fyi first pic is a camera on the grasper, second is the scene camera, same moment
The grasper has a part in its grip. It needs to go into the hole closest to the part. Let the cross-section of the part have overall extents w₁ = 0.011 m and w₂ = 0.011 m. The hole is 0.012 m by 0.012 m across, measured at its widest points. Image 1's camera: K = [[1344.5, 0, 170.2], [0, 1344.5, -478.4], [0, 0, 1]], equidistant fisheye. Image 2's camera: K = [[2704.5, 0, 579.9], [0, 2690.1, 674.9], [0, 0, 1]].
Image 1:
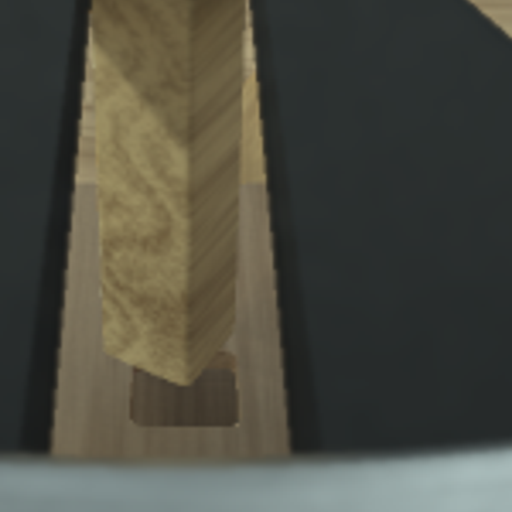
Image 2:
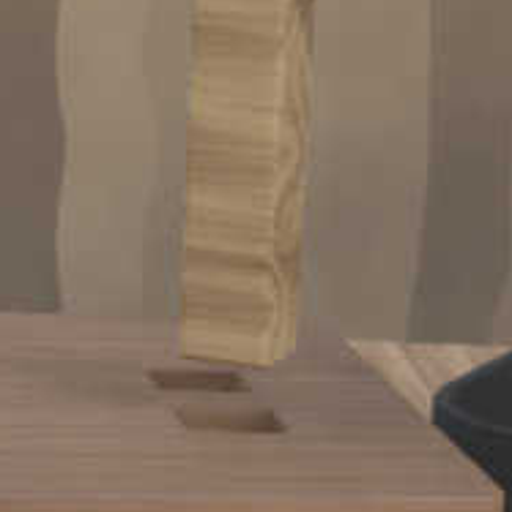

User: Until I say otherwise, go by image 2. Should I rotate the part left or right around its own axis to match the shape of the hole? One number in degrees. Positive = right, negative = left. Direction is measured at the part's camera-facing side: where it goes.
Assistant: 30.7
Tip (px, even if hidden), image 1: (169, 343)
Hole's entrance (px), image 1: (185, 387)
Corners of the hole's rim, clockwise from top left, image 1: (133, 351), (235, 350), (240, 424), (131, 425)
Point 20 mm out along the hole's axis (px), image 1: (186, 269)
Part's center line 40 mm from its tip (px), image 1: (169, 64)
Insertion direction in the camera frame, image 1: [0.00, 0.98, 0.21]
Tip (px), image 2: (237, 357)
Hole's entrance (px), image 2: (230, 420)
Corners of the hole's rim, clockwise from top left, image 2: (172, 407), (270, 409), (290, 432), (188, 431)
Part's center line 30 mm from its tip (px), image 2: (249, 100)
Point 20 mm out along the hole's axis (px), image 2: (238, 254)
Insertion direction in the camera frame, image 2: [-0.09, 0.95, 0.31]
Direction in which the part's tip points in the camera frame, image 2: [-0.09, 0.95, 0.31]
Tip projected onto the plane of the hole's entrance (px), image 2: (234, 423)
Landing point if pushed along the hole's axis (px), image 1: (169, 388)

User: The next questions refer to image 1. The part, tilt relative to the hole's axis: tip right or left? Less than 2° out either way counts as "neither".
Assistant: neither
